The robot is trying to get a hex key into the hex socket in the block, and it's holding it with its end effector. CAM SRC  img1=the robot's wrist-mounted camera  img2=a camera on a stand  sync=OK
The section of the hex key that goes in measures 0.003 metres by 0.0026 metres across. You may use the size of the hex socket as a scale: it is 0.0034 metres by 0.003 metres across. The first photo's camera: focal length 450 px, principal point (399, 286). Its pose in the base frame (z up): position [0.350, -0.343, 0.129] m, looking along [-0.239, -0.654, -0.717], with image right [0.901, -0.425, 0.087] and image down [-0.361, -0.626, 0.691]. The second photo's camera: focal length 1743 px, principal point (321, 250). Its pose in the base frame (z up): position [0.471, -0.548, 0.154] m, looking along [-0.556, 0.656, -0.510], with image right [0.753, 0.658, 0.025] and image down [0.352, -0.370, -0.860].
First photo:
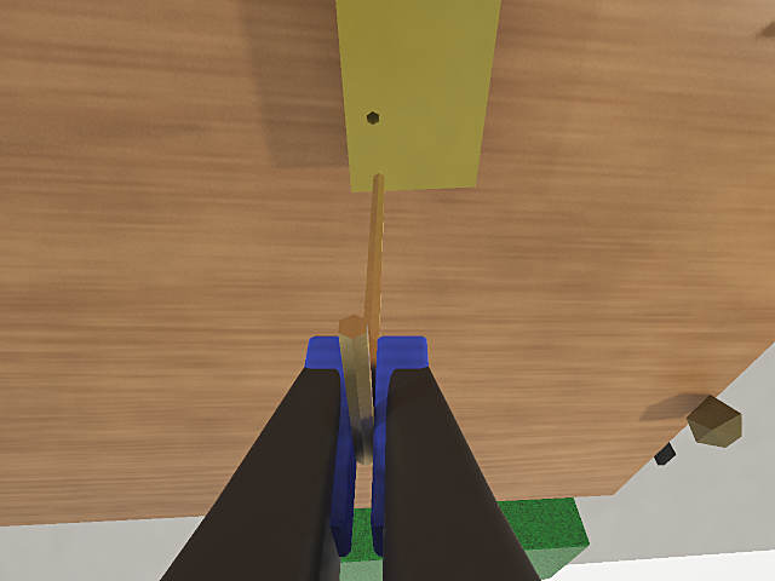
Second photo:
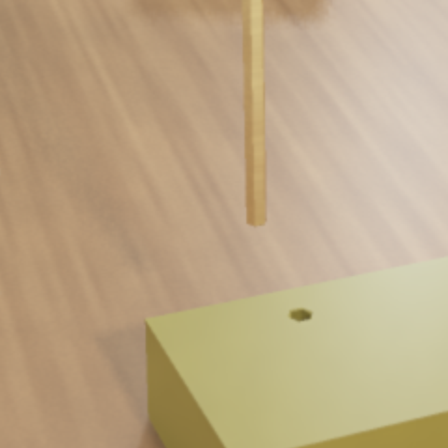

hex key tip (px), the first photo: (379, 178)
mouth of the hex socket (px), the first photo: (373, 118)
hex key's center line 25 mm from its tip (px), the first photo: (375, 243)
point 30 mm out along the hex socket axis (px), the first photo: (379, 180)
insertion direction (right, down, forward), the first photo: [-0.09, -0.69, 0.72]
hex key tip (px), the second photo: (256, 222)
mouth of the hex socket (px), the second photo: (300, 314)
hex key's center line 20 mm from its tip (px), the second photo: (254, 86)
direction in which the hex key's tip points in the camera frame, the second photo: [0.00, 0.90, 0.44]
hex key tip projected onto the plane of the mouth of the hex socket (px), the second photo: (255, 325)
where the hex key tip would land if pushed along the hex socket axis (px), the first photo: (375, 144)
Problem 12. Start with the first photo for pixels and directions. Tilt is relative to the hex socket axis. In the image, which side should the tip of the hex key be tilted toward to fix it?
Left
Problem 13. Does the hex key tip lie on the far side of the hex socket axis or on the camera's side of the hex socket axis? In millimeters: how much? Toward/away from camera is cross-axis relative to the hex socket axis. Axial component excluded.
far side, 7 mm
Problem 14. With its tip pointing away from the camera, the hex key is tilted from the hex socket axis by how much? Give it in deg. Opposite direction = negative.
1
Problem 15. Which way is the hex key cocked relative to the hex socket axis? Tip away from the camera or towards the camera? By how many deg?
away, 1°
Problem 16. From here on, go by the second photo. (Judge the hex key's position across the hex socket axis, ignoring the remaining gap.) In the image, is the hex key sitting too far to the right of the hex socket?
No
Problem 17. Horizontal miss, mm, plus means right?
-6 mm
